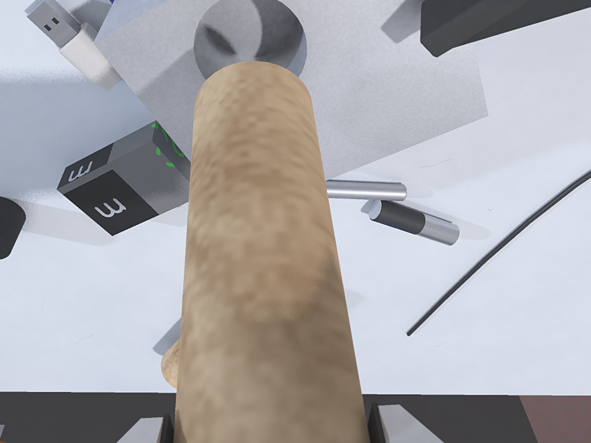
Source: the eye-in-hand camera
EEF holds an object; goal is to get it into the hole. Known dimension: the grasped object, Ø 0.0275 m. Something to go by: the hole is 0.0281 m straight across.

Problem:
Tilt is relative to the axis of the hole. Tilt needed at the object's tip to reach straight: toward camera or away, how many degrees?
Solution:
Away, 7°

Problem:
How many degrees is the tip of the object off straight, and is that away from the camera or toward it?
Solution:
7°, toward the camera

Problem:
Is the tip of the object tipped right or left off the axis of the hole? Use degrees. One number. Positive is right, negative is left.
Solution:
-1

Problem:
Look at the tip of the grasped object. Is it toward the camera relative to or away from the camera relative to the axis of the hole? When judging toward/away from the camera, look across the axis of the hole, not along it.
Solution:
away

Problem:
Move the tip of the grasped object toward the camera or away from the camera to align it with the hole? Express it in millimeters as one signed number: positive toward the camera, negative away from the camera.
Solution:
+6.5
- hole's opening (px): (250, 51)
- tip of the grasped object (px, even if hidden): (253, 107)
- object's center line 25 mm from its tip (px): (258, 185)
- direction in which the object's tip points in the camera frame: [-0.08, -0.79, 0.60]

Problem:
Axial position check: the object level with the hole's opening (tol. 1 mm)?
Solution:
no
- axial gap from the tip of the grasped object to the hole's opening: 14.9 mm
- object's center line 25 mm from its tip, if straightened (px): (254, 175)
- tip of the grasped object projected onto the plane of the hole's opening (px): (253, 76)
